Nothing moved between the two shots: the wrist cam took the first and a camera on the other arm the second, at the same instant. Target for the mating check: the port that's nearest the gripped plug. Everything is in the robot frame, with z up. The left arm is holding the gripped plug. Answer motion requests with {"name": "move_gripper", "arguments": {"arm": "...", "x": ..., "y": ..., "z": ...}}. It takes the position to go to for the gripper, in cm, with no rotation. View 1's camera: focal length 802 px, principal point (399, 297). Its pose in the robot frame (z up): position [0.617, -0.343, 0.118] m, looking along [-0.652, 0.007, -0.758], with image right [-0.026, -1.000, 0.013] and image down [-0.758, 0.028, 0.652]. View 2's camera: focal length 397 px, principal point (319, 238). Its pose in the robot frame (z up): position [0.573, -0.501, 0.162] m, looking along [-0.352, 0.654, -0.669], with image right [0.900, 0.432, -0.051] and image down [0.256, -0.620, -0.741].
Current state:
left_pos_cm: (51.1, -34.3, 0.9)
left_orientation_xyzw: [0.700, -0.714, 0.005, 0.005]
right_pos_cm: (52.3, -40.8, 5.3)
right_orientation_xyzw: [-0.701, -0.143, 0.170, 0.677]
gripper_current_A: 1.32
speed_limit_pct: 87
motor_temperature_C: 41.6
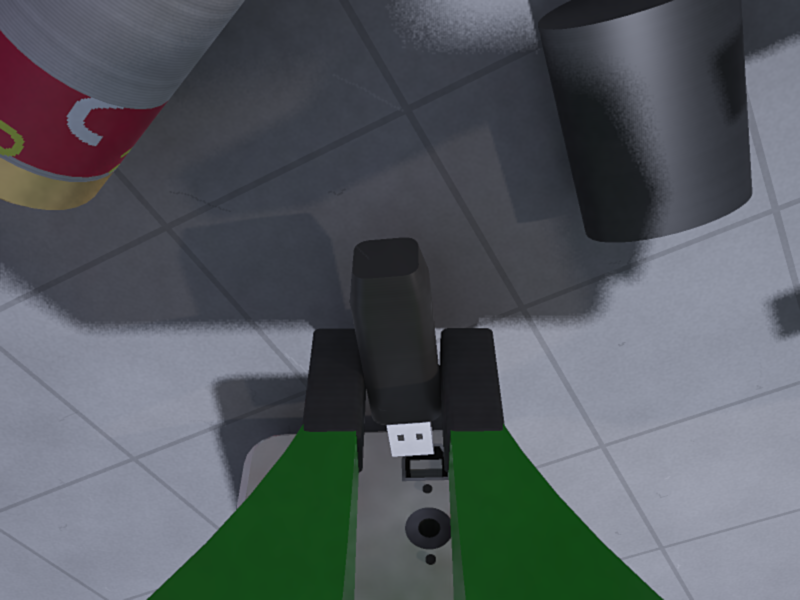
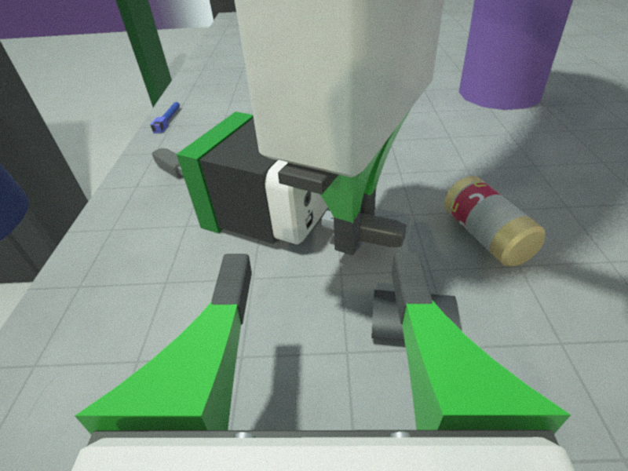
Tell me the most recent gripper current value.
1.32 A
